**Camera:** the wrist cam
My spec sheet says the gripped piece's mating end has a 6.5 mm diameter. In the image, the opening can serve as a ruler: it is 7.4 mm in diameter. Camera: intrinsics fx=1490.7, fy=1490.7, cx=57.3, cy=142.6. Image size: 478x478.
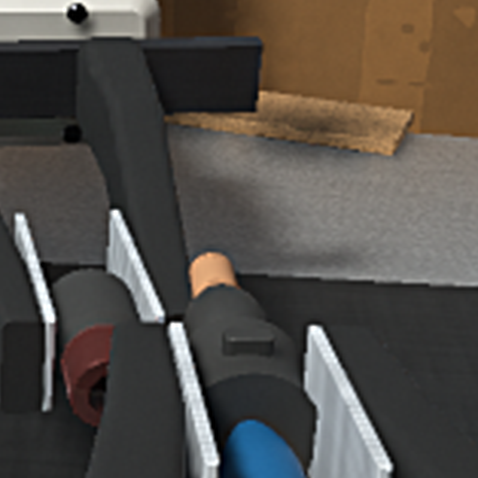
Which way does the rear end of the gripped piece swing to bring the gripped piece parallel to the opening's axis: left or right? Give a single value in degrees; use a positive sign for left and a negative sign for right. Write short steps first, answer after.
Leading end at (211, 271)
50 mm back along its center line: (258, 469)
If it were straight, that would be at (303, 475)
The difference has a component of 41.5 px left
At about 8.61 px/mm, that's 41.5 / 8.61 = 4.8 mm
Its rear end leans asin(4.8 / 50) = 6° that way, so its leading end points right
Answer: -6
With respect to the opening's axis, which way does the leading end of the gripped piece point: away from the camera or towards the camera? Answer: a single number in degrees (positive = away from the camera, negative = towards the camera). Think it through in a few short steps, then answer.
Leading end at (211, 271)
50 mm back along its center line: (258, 469)
If it were straight, that would be at (303, 475)
The difference has a component of 18.7 px towards the camera
At about 6.91 px/mm, that's 18.7 / 6.91 = 2.7 mm
Its rear end leans asin(2.7 / 50) = 3° that way, so its leading end points away from the camera
Answer: 3
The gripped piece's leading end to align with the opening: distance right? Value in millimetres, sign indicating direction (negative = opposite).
-20.3
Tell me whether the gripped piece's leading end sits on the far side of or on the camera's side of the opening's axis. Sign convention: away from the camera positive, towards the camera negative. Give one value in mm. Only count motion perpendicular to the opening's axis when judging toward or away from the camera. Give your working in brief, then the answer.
Leading end at (211, 271), opening at (111, 394)
Gap along the axis ≈ 3.0 mm
Pushed straight in, it lands at (206, 262)
Its miss has a component of 93.0 px towards the camera
Scale that way ≈ 5.63 px/mm
Offset = 93.0 / 5.63 = 16.5 mm
Answer: -16.5
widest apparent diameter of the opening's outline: 48 px
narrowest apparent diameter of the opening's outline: 40 px
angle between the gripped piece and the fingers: 8 degrees
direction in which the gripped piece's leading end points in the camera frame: [-0.01, -0.38, 0.92]
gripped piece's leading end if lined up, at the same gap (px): (114, 405)
